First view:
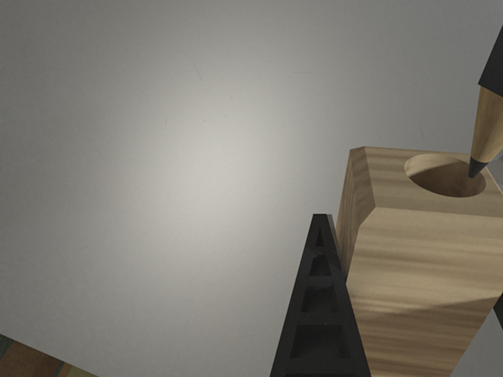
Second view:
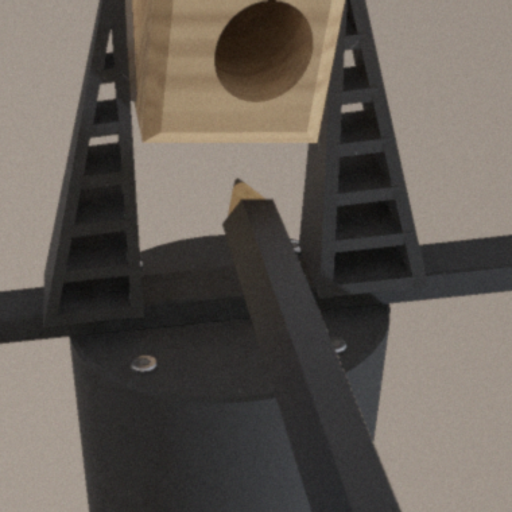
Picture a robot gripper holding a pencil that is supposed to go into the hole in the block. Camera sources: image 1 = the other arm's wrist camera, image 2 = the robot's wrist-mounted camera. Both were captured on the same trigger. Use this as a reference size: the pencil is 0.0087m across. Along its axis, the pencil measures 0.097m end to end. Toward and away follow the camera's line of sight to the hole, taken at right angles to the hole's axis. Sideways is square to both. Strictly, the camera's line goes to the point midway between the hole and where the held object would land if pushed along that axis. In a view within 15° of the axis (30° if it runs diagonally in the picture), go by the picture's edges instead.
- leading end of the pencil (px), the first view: [471, 176]
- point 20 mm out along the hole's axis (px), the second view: [288, 95]
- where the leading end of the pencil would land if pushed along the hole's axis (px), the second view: [227, 156]
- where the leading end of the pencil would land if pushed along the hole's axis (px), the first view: [449, 228]

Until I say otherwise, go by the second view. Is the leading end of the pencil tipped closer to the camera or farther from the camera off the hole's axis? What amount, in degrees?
closer, 3°

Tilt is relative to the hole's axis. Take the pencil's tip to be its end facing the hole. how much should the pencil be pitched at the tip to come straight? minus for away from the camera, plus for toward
-3°
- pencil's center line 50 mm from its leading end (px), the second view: [307, 376]
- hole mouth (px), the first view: [444, 174]
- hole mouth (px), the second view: [263, 52]
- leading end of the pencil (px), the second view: [237, 180]

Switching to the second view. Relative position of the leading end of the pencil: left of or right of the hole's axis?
left

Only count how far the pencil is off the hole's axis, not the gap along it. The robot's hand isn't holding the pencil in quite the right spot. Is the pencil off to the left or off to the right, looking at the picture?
It's off to the left.
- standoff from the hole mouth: 10.1 mm
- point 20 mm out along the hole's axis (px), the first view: [482, 70]

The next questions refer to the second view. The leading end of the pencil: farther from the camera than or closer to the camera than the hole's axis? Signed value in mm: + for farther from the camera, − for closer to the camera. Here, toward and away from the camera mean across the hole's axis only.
11.5

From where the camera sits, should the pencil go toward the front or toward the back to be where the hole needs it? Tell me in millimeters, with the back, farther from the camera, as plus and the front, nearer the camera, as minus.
-11.5 mm
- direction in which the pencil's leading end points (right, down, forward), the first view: [-0.02, 0.76, 0.65]
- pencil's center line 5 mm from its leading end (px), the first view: [485, 147]

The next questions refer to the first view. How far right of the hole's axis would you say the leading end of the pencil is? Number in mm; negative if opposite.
3.8
